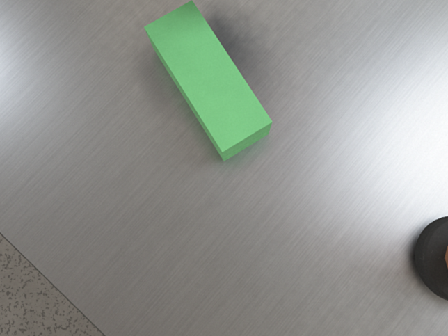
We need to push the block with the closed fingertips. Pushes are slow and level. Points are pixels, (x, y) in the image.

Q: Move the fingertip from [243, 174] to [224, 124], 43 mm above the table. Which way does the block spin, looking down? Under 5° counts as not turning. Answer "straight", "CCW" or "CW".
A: straight
